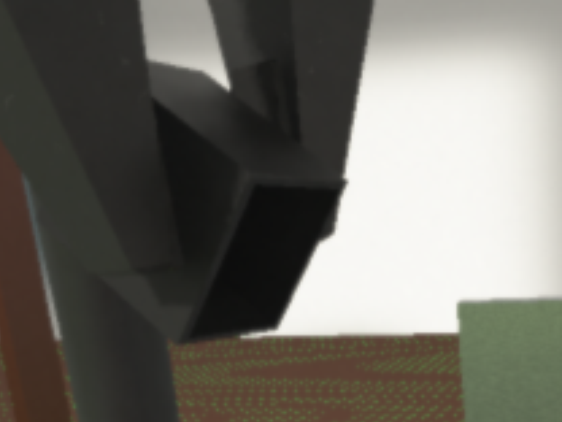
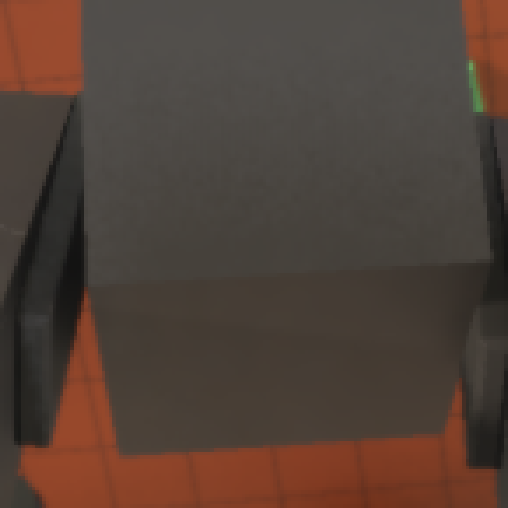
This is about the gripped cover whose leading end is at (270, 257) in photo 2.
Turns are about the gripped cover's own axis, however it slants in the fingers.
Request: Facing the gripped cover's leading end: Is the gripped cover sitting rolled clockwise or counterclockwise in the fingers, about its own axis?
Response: Clockwise

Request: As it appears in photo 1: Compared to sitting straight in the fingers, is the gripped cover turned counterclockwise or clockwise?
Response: Clockwise

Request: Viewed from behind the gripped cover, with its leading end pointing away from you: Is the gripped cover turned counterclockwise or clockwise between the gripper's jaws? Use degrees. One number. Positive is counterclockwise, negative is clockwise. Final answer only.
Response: 7
